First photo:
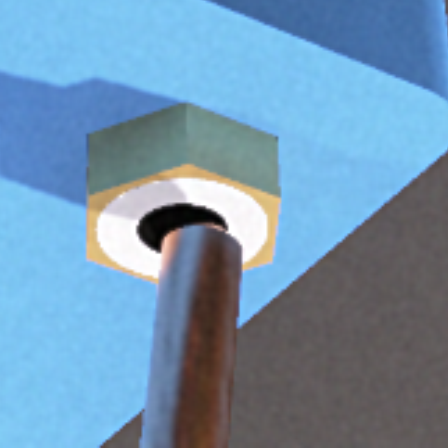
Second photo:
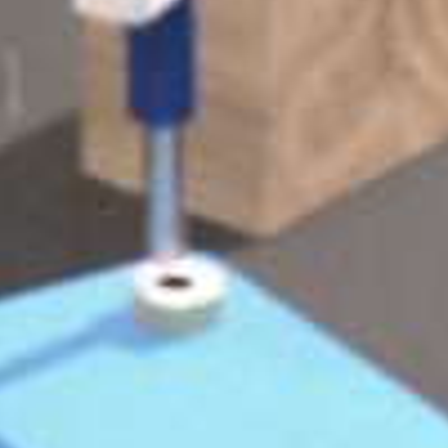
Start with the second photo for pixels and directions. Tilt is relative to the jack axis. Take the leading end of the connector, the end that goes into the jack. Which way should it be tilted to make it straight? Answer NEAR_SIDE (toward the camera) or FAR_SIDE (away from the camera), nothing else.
NEAR_SIDE

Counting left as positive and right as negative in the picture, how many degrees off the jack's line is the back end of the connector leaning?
3°

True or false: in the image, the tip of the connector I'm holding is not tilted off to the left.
True

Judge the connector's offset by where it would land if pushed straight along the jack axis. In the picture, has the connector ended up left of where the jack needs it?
Yes

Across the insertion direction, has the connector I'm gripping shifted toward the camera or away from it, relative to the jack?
It has shifted away from the camera.
